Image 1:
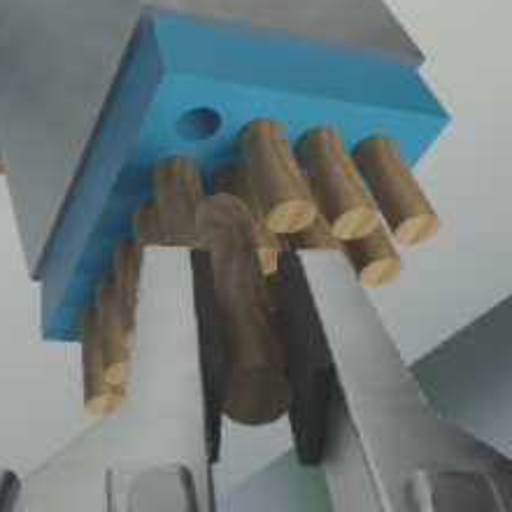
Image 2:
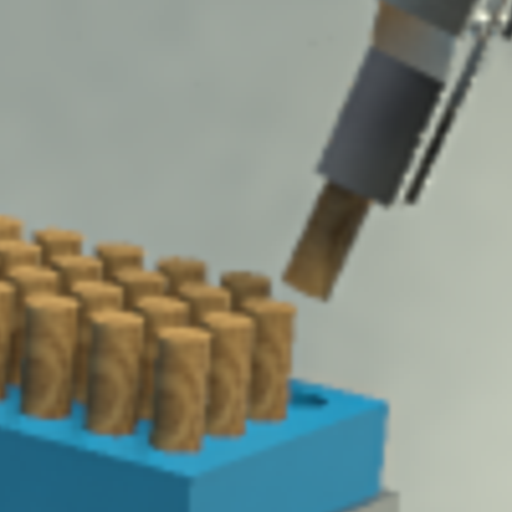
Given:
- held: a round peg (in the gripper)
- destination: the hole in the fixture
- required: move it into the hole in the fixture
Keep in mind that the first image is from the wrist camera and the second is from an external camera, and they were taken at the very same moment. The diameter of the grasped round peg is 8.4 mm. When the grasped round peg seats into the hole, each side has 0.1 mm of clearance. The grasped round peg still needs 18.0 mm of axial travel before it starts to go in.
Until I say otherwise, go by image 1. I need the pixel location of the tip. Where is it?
[221, 216]
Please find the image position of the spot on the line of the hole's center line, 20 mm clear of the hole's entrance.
[225, 223]
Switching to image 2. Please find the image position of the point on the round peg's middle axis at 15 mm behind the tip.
[344, 202]
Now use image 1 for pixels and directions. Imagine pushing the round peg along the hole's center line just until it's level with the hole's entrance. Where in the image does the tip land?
[197, 128]
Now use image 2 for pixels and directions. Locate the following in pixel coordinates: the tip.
[304, 289]
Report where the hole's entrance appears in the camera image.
[301, 400]
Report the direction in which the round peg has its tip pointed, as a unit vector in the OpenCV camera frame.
[-0.41, 0.83, 0.37]
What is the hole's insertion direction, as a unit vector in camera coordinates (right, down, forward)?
[-0.07, 0.89, 0.46]
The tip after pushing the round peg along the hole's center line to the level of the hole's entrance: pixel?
[294, 399]
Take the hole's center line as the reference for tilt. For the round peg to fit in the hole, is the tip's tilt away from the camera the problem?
No
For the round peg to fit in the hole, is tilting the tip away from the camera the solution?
Yes
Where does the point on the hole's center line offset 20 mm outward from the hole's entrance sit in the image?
[311, 278]
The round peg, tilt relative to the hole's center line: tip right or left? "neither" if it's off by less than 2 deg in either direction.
left
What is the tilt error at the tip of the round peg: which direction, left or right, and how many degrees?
Left, 20°
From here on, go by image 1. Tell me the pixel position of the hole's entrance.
[198, 124]
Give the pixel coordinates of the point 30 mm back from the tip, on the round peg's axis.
[253, 390]
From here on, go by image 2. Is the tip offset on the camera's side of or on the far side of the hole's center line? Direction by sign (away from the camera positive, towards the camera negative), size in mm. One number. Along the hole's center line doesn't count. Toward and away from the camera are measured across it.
+0.2
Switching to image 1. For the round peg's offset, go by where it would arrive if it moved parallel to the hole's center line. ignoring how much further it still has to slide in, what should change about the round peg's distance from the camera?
make it closer
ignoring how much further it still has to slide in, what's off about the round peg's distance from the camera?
it's too far
